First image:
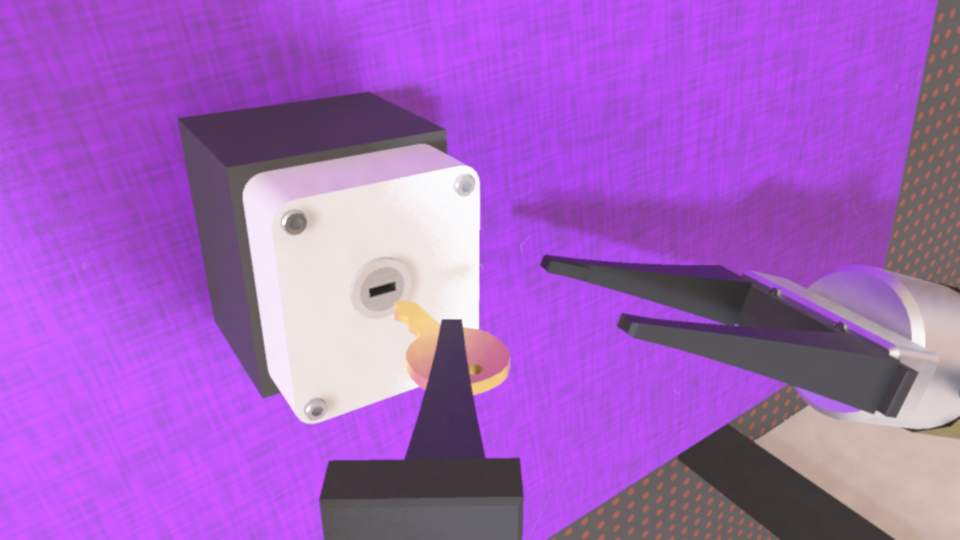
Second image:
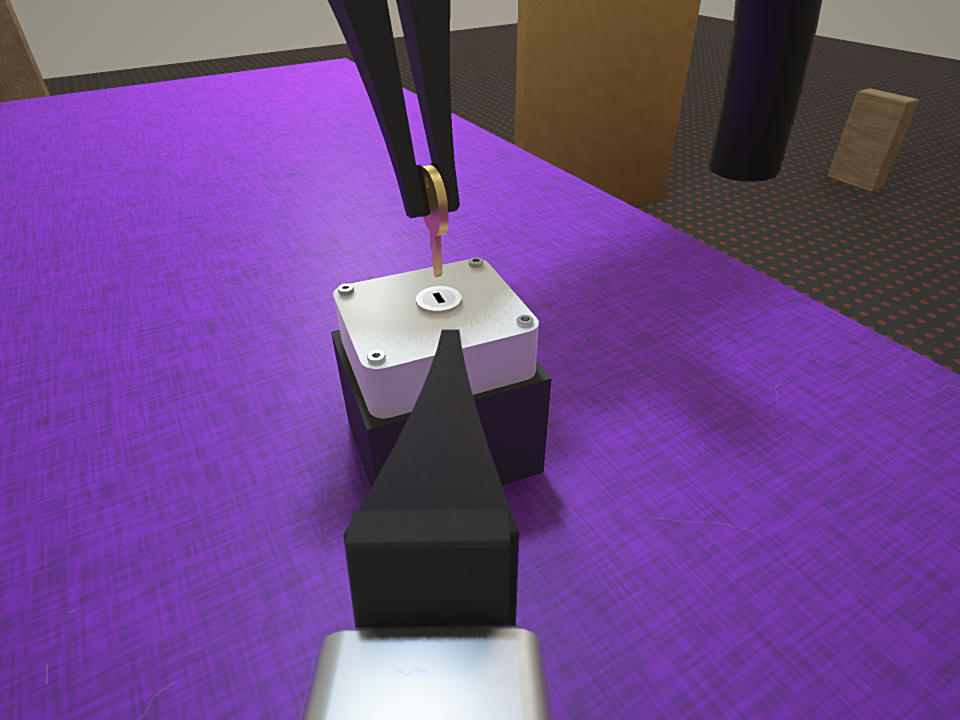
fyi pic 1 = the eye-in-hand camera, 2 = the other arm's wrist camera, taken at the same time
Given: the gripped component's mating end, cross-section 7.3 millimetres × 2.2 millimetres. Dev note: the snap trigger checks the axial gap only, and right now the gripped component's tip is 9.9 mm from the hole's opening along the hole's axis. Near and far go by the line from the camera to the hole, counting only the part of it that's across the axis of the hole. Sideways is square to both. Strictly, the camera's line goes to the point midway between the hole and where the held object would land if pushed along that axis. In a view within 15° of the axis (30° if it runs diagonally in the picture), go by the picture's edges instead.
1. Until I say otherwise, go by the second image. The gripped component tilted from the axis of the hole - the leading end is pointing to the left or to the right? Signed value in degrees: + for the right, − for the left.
0
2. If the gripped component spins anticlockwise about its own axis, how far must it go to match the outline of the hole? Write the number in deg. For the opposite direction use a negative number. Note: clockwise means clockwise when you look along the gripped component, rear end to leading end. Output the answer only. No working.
0
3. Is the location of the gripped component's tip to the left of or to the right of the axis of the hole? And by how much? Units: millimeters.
Left, 0.1 mm
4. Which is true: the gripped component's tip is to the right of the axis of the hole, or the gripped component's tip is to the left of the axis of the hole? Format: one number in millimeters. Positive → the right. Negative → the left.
-0.1
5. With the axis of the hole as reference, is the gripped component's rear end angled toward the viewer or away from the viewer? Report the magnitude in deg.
0°
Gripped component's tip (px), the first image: (398, 305)
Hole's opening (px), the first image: (382, 289)
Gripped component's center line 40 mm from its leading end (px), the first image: (480, 381)
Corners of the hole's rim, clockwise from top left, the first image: (368, 288), (395, 281), (395, 290), (369, 297)
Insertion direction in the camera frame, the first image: [-0.54, -0.39, 0.75]
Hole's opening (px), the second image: (438, 297)
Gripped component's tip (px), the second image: (437, 275)
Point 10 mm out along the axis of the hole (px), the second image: (437, 275)
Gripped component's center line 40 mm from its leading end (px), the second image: (431, 174)
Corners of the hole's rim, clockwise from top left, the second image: (432, 293), (438, 292), (445, 302), (438, 303)
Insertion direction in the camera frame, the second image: [0.01, 0.79, 0.61]
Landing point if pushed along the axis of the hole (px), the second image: (438, 297)
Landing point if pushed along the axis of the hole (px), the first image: (381, 289)
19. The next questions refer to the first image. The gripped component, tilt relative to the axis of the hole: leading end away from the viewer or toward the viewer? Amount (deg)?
0°
